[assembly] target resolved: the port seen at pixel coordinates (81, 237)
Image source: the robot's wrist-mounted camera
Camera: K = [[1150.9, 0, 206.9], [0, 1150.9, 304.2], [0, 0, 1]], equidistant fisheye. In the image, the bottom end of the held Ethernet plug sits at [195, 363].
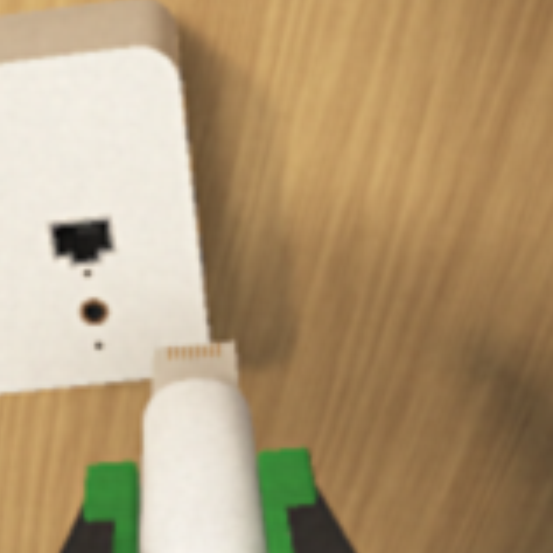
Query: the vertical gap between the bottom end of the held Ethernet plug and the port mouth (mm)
82.8
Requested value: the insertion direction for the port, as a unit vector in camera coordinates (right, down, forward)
[-0.04, -0.47, 0.88]
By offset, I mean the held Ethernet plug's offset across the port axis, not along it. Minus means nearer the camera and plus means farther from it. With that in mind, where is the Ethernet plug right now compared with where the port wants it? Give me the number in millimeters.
-19.3 mm
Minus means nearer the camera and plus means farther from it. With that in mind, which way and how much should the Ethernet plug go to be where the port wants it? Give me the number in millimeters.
+19.3 mm
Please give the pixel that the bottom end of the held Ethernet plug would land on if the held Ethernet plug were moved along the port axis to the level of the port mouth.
[184, 159]
